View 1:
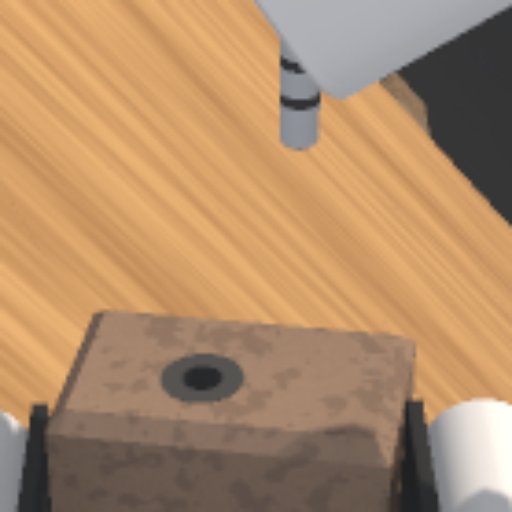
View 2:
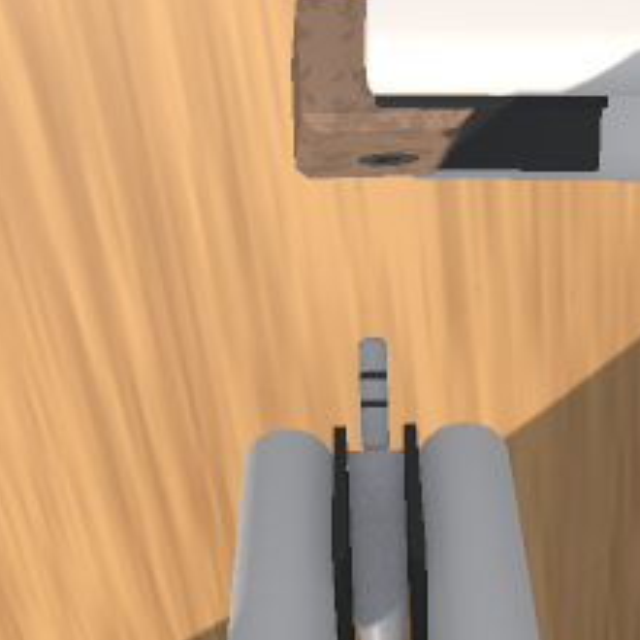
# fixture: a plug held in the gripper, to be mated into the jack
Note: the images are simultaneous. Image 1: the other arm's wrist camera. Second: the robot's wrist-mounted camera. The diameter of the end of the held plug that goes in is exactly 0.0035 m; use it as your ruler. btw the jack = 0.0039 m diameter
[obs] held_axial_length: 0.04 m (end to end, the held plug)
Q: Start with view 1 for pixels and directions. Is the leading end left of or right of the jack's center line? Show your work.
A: Leading end at x=298, y=143, jack at x=202, y=378
Gap along the axis ≈ 24.0 mm
Pushed straight in, it lands at x=298, y=364
Its miss has a component of 96.3 px right
Scale that way ≈ 10.4 px/mm
Offset = 96.3 / 10.4 = 9.3 mm
Answer: right

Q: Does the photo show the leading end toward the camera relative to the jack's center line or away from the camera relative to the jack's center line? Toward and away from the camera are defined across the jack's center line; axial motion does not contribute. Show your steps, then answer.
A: View 1: leading end at x=298, y=143, jack at x=202, y=378
View 2: leading end at x=372, y=338, jack at x=388, y=159
Let g be the gap along the axis, d the offset away from view 1's camera, and s the offset to the right in view 1
s ≈ 9.3 mm
In view 1 it looks 20.4 mm out along the axis: 0.81 g + 0.59 d - 0.02 s = 20.4
In view 2 it looks -2.9 mm across the axis (right is positive): -1.0 d - 0.1 s = -2.9
Solving: g = 24.0 mm, d = 2.0 mm
Answer: away

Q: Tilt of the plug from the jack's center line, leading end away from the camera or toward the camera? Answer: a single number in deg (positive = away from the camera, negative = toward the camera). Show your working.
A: If it were straight, the plug would be seen about 61° from end-on
It's seen about 61° from end-on
Its back end leans 61 - 61 = 0°
Answer: 0
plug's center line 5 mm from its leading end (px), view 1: x=299, y=92
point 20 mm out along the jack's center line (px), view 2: x=394, y=312
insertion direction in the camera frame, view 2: [-0.04, -1.00, -0.02]
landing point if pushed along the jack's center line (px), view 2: x=364, y=146
